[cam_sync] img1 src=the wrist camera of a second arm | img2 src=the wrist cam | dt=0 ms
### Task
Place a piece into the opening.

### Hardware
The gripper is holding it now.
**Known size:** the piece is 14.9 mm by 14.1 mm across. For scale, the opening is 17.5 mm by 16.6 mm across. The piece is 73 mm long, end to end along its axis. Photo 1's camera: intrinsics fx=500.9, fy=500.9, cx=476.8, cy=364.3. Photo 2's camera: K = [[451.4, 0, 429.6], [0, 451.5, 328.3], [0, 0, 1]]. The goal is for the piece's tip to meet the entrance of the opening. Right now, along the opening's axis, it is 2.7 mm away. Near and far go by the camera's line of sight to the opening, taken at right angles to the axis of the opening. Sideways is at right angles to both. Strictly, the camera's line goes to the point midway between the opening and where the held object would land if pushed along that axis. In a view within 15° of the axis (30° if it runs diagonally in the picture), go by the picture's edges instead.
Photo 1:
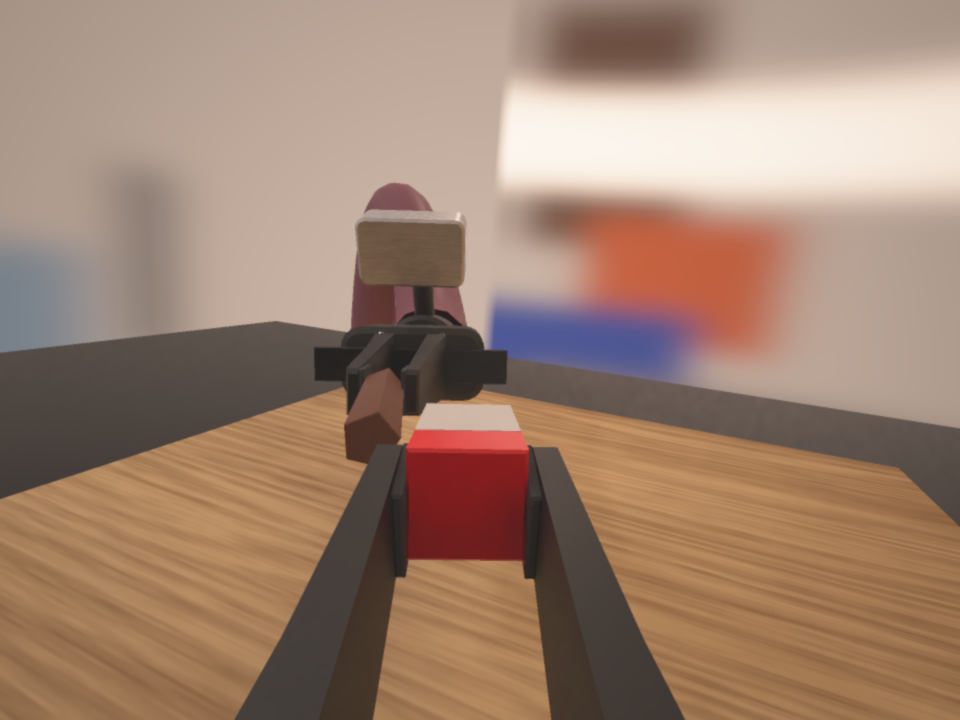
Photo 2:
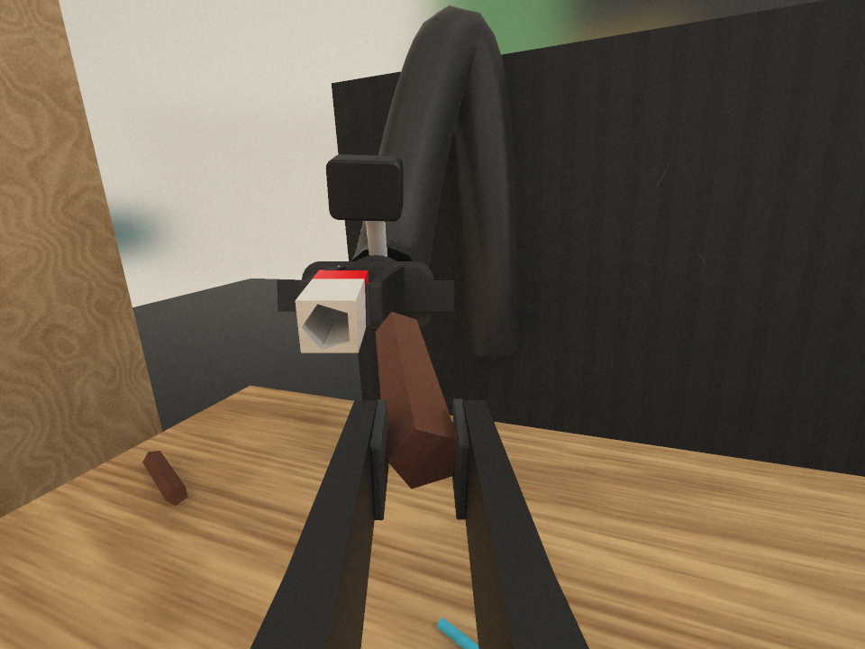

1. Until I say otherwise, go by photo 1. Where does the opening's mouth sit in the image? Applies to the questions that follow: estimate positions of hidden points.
(467, 443)
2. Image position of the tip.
(370, 440)
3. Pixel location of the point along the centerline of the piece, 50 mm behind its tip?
(380, 398)
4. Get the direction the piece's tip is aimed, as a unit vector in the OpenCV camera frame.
[0.13, 0.15, -0.98]
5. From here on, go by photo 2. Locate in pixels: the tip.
(397, 331)
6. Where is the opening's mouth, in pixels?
(327, 327)
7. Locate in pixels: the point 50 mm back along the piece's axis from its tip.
(413, 402)
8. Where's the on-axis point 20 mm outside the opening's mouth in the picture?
(315, 351)
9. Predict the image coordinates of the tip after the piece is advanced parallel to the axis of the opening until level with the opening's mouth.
(398, 328)
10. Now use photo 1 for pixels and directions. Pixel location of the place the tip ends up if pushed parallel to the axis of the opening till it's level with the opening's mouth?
(368, 443)
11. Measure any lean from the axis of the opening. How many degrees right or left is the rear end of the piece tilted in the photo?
7° left.
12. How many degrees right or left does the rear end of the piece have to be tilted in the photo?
7° right.
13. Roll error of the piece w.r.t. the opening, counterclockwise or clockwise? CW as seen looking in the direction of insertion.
clockwise
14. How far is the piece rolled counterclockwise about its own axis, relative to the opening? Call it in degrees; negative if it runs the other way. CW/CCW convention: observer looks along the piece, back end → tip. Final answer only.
-3
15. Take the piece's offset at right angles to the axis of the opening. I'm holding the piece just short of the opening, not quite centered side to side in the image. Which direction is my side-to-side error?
Leftward.
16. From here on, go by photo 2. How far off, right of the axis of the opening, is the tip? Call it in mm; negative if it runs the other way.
23.8
